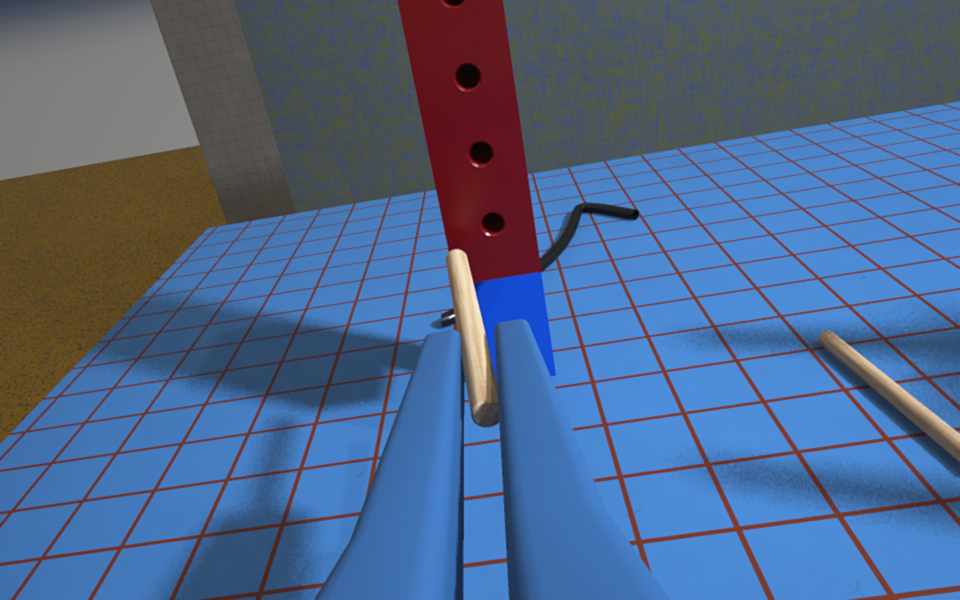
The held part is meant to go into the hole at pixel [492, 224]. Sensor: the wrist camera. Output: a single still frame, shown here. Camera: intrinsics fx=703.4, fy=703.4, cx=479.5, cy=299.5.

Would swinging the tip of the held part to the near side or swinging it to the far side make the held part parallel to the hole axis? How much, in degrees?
1.2° to the near side
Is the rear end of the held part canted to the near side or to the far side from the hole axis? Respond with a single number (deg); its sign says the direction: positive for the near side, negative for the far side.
1.2
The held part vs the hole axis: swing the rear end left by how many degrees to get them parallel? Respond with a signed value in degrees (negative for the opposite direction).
5.2
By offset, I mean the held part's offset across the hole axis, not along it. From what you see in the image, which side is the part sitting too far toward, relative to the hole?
The left
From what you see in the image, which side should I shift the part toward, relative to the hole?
The right
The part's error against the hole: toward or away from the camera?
Away
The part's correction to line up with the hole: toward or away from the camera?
Toward
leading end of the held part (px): (456, 258)
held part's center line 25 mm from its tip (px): (464, 301)
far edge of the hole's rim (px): (492, 234)
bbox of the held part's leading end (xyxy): [445, 248, 466, 268]
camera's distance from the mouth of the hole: 17.8 cm
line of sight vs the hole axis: 20.0°
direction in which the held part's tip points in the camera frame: [-0.10, -0.42, 0.90]
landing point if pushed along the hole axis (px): (456, 246)
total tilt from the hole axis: 5.4°
